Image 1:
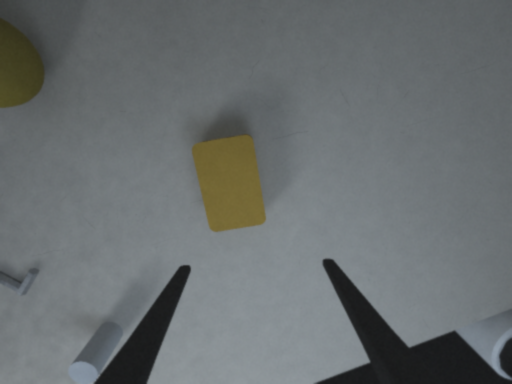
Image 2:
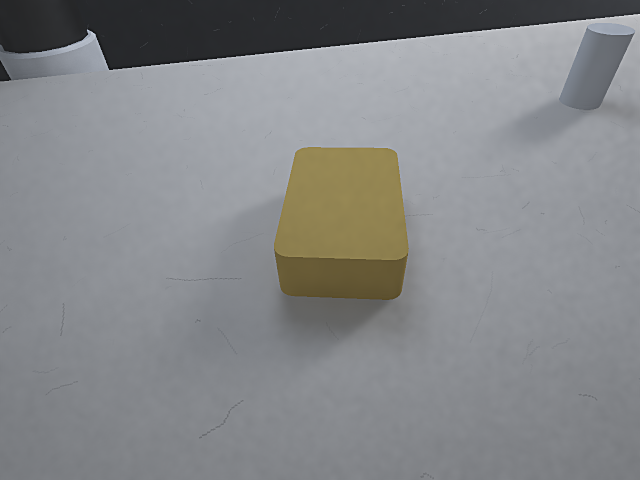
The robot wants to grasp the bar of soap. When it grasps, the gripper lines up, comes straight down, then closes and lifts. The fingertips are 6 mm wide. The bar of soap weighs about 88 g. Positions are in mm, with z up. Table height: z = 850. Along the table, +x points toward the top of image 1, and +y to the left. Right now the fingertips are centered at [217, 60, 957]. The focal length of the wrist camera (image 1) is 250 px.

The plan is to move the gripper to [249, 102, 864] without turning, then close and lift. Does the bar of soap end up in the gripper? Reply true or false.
false

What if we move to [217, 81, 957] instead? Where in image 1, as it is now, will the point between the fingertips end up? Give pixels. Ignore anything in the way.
[221, 265]

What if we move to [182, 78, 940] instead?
[230, 297]

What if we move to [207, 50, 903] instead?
[267, 240]

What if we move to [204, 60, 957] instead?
[256, 283]

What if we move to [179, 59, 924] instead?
[256, 286]

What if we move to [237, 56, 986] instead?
[265, 261]

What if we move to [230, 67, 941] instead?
[245, 236]
